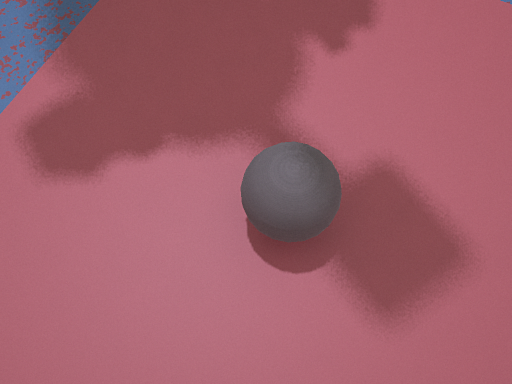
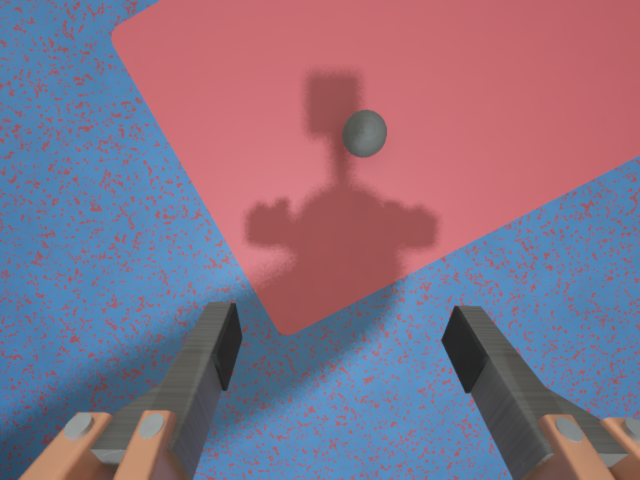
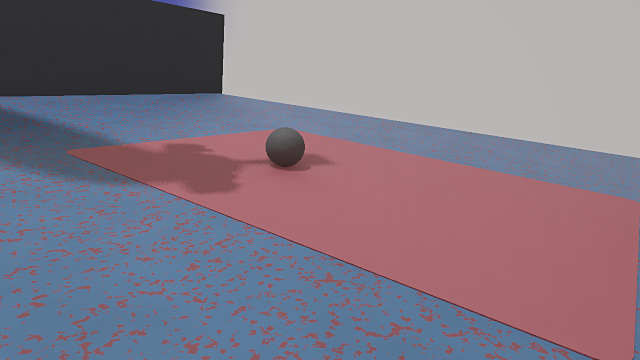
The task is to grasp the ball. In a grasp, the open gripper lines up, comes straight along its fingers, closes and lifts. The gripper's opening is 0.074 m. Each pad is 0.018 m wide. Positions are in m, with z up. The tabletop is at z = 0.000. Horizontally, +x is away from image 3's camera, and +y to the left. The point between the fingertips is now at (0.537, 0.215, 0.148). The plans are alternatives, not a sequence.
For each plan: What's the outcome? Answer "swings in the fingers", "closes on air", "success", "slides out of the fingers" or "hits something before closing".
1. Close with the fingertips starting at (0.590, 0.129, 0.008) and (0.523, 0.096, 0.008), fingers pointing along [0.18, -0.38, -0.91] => success
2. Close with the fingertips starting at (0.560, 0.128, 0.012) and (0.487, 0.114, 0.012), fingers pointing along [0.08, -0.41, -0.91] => hits something before closing
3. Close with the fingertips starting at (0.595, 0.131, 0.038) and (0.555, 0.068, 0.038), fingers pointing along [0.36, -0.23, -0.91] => closes on air
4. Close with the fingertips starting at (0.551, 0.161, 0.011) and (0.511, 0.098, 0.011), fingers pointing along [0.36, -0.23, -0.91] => closes on air
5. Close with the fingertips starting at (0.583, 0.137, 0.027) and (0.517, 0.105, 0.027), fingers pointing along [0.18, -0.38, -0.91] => slides out of the fingers
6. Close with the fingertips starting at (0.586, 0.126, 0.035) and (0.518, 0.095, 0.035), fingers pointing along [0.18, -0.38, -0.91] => slides out of the fingers
